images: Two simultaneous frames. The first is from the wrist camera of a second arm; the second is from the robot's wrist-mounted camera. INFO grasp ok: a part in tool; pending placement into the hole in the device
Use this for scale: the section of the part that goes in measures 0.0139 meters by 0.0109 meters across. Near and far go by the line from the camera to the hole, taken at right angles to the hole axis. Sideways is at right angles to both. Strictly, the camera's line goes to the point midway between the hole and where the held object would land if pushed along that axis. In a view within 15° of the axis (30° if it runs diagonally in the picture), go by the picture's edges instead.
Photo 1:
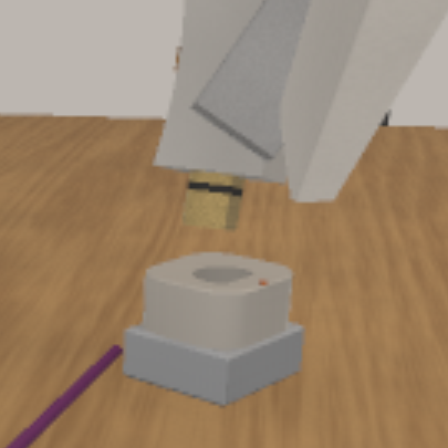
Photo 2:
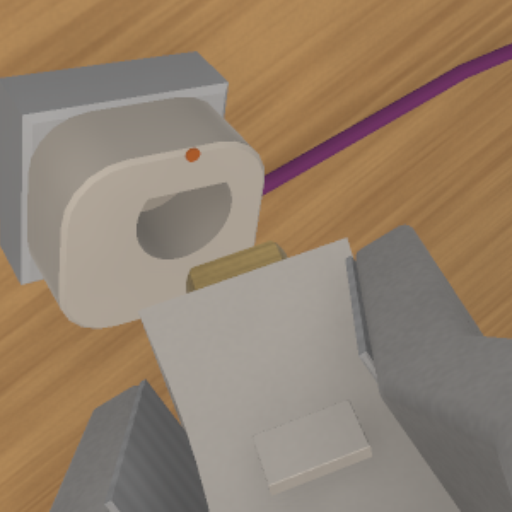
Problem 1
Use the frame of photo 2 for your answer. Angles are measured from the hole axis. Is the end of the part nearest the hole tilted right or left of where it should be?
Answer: right
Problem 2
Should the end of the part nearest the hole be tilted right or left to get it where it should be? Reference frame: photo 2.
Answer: left
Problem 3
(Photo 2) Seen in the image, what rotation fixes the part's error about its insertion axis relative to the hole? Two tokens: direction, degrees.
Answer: clockwise 19.2
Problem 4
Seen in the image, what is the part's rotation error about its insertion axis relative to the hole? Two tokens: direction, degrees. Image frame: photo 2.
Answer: anticlockwise 19.2
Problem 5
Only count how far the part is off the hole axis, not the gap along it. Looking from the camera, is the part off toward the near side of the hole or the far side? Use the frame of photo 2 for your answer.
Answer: Far side
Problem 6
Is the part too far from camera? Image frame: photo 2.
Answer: Yes
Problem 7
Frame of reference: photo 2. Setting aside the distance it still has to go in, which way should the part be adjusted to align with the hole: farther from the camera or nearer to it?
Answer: Nearer
